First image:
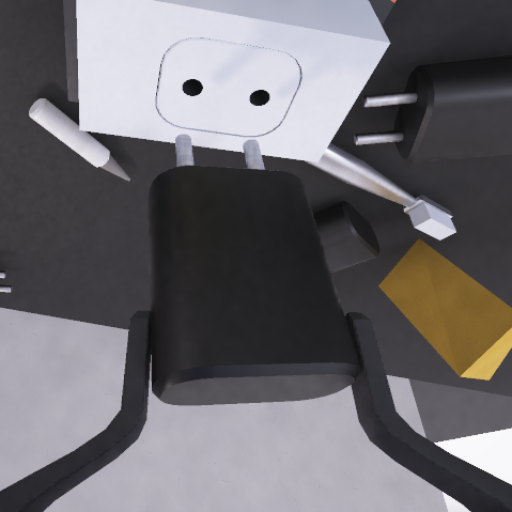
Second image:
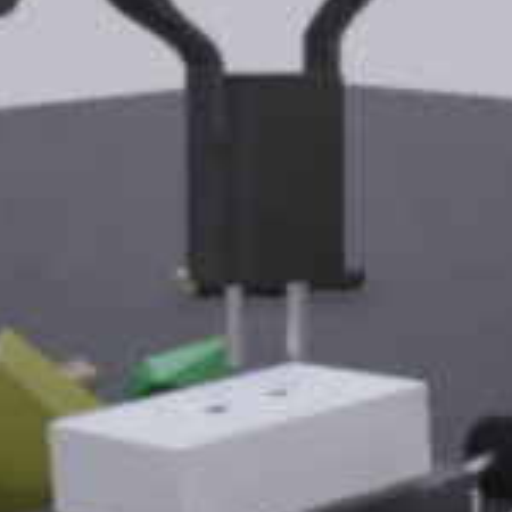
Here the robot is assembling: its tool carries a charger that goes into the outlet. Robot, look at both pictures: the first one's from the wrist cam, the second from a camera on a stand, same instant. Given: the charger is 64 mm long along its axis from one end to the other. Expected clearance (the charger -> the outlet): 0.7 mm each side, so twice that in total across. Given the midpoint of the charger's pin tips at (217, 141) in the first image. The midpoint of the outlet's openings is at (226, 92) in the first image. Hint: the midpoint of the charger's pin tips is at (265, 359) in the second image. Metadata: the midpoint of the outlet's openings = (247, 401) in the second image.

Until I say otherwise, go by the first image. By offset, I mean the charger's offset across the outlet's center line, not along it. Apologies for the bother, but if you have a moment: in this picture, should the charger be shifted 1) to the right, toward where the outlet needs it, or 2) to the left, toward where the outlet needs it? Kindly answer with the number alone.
1
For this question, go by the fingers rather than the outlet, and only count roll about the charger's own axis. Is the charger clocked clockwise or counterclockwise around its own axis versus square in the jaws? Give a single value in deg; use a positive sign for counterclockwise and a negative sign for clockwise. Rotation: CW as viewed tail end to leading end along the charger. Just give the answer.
-10
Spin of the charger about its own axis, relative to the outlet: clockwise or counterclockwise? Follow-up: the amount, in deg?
0 deg
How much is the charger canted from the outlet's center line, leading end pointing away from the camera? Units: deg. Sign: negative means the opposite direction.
-1
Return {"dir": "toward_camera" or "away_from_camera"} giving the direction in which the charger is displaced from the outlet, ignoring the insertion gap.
{"dir": "away_from_camera"}
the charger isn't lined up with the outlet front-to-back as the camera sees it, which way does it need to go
forward, toward the camera
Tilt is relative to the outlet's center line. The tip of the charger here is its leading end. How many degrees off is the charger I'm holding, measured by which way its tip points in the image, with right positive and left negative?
-5°
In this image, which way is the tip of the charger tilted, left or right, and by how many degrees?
Left, 5 degrees
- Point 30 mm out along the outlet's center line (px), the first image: (232, 174)
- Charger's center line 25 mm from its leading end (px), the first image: (229, 215)
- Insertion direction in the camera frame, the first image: [0.01, -0.78, 0.63]
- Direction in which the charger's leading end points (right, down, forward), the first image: [-0.08, -0.78, 0.61]
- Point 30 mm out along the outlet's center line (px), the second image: (239, 271)
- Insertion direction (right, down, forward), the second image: [0.06, 0.98, 0.17]
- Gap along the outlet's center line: 0.0108 m
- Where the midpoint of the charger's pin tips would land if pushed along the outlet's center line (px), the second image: (268, 406)
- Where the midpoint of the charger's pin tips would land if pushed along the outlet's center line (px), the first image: (215, 114)
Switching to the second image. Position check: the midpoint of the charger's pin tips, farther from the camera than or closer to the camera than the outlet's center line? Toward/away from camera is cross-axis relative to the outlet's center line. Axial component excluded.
Closer
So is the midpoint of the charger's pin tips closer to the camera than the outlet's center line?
Yes
